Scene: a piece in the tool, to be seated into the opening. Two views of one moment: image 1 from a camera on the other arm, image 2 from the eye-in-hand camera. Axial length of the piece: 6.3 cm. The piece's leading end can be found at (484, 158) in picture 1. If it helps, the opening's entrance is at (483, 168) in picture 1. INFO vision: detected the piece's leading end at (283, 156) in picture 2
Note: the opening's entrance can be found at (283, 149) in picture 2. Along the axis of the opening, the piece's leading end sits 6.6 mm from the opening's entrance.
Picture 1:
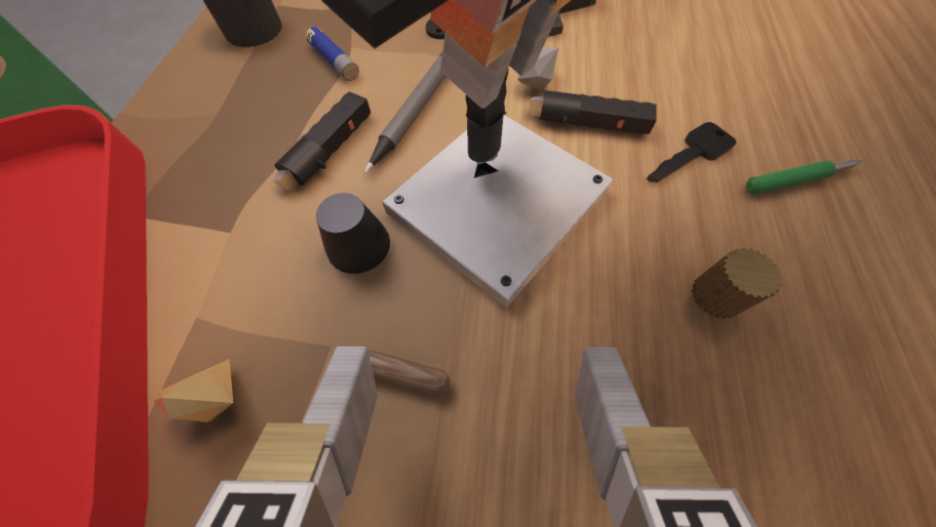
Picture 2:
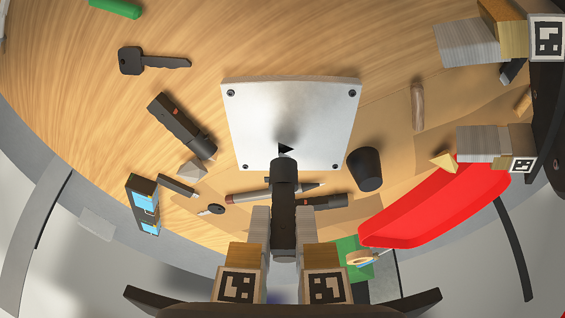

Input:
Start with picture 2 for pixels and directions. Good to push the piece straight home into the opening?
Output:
Yes. It's lined up and straight, so slide it straight in.
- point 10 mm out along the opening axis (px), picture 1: (484, 153)
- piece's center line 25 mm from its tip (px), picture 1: (485, 114)
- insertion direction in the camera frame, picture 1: [0.02, 0.45, 0.89]
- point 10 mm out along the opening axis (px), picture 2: (283, 160)
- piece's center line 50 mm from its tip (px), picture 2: (283, 228)
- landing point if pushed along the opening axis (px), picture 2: (283, 149)
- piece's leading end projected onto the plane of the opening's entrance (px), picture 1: (483, 168)
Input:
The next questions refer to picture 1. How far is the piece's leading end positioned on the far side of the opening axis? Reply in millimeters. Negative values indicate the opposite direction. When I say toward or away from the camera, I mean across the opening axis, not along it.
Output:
0.0
